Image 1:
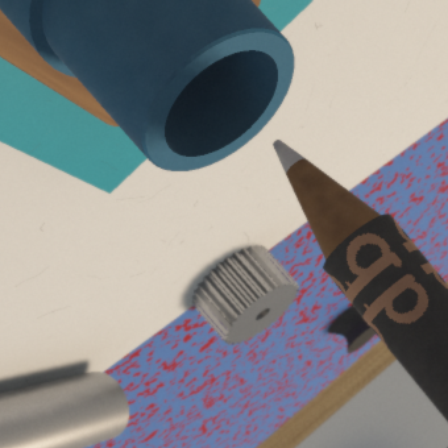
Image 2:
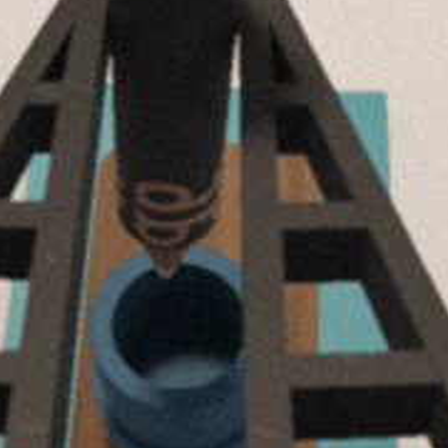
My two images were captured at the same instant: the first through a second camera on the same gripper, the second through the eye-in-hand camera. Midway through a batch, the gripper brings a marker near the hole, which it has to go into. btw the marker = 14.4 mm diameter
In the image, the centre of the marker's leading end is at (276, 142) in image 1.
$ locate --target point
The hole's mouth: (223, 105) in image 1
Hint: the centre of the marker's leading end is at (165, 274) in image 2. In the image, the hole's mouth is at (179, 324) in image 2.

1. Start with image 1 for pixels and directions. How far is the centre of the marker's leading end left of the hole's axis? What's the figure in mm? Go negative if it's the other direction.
-2.4
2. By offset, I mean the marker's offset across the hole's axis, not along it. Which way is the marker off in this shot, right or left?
It's off to the right.
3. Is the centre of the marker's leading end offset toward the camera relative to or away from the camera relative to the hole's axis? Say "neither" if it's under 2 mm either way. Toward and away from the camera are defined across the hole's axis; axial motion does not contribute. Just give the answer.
Away
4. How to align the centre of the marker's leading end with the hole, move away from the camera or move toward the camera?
Toward
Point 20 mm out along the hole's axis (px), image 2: (174, 276)
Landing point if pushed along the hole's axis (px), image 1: (246, 108)
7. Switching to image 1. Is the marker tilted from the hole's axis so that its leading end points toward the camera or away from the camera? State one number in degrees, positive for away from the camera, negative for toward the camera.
-4
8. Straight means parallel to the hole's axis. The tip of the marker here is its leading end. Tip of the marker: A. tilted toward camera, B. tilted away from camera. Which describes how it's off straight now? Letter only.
A
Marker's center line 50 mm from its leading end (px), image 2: (171, 81)
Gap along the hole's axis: 7.7 mm
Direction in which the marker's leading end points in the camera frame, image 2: [-0.05, 0.66, 0.75]
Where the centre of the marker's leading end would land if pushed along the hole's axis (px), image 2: (167, 292)
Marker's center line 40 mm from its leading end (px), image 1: (428, 330)
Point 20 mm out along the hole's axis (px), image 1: (304, 196)
